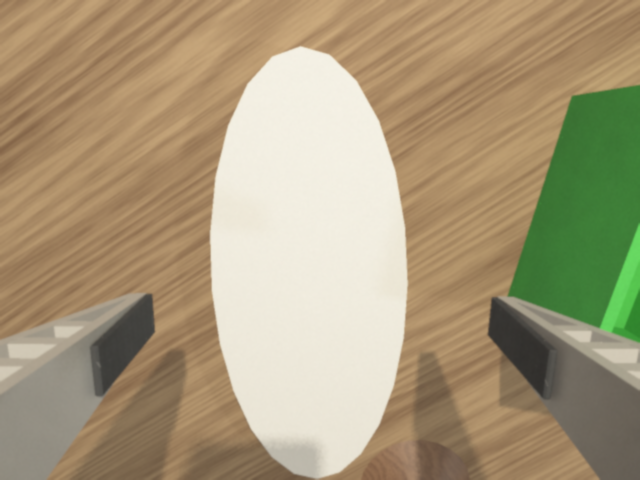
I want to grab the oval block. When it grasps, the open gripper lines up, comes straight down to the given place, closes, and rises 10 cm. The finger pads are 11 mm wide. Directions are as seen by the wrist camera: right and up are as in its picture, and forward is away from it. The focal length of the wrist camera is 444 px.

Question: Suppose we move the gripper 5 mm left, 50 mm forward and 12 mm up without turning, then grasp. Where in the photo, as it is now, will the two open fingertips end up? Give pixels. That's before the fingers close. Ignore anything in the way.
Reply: (188, 260) and (427, 263)

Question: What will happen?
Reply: The fingers miss it, and close on air.
